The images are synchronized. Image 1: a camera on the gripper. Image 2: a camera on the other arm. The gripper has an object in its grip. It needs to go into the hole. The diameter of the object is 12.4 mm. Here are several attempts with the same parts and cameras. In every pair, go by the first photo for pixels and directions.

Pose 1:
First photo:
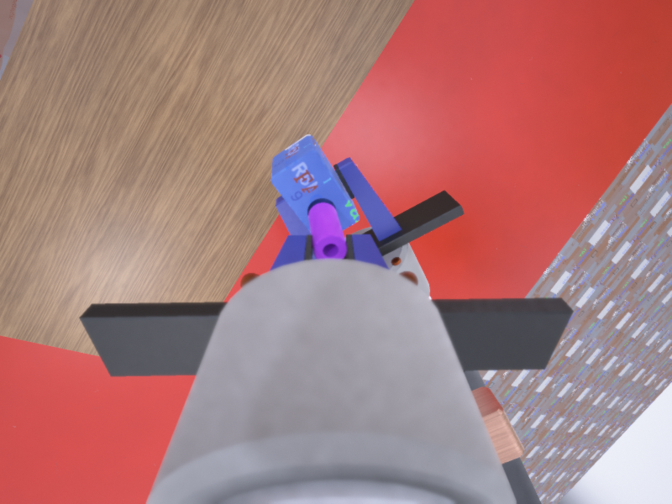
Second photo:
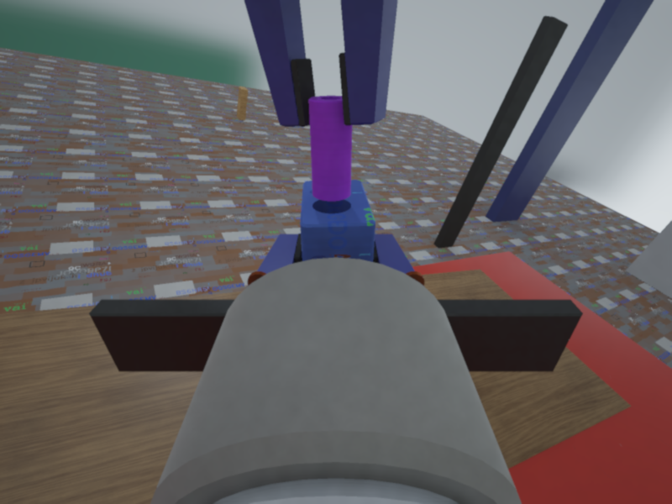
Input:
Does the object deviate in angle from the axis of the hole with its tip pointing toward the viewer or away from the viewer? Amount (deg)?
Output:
0.0°
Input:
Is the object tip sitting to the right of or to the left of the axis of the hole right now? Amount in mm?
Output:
0 mm
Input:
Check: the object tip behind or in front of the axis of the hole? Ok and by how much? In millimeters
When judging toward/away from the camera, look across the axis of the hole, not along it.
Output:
0 mm
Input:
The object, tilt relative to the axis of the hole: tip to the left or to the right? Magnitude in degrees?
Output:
0.0°
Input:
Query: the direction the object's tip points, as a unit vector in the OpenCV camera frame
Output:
[-0.13, -0.53, 0.84]

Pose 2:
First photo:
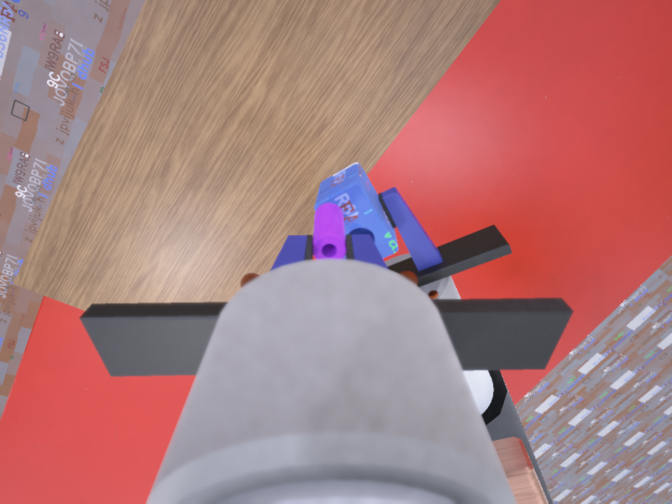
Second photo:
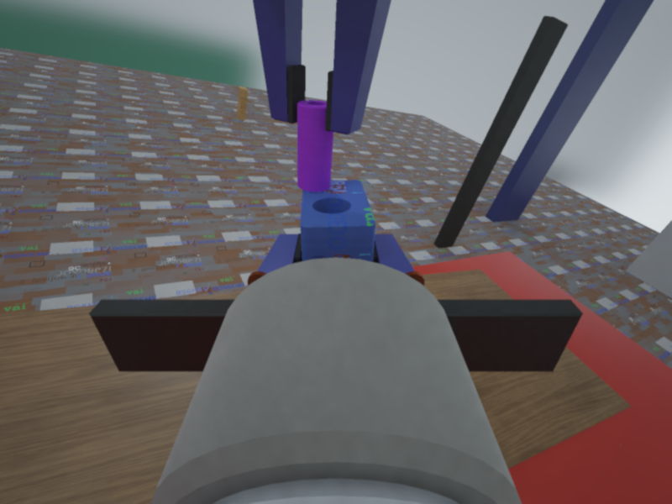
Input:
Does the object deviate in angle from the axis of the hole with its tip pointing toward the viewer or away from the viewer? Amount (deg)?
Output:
away, 0.3°
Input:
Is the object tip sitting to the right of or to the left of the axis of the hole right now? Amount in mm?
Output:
left, 15 mm
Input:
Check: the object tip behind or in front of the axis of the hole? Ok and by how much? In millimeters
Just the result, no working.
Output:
in front, 11 mm
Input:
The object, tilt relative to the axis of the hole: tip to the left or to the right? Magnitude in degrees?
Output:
left, 4.3°
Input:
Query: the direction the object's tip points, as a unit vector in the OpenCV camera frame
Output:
[-0.02, -0.53, 0.85]

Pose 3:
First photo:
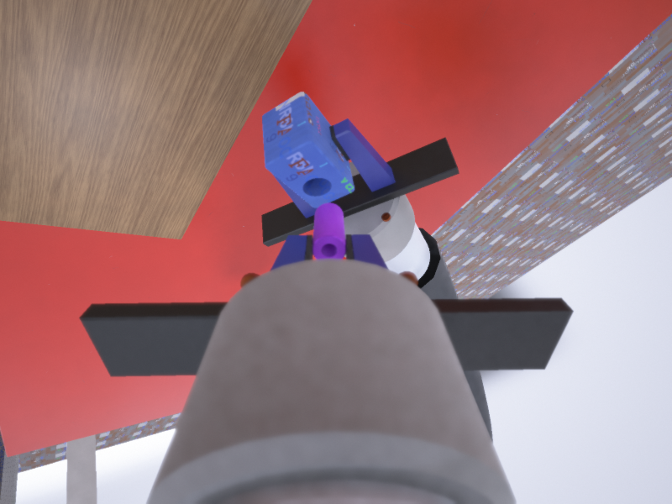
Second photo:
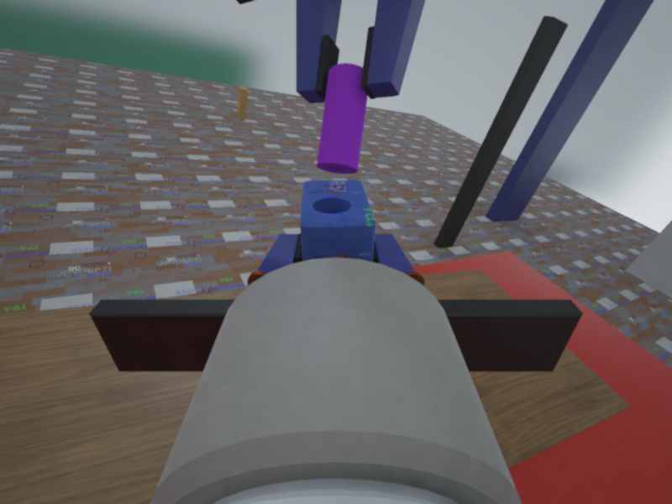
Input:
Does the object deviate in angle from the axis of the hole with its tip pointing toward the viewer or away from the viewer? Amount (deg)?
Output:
away, 31.6°
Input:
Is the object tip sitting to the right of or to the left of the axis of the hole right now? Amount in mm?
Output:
right, 3 mm
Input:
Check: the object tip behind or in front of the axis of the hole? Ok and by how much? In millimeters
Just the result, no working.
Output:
behind, 3 mm
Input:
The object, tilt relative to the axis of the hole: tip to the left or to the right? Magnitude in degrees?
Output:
right, 4.1°
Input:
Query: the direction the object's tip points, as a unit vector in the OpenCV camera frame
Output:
[-0.02, -0.53, 0.85]
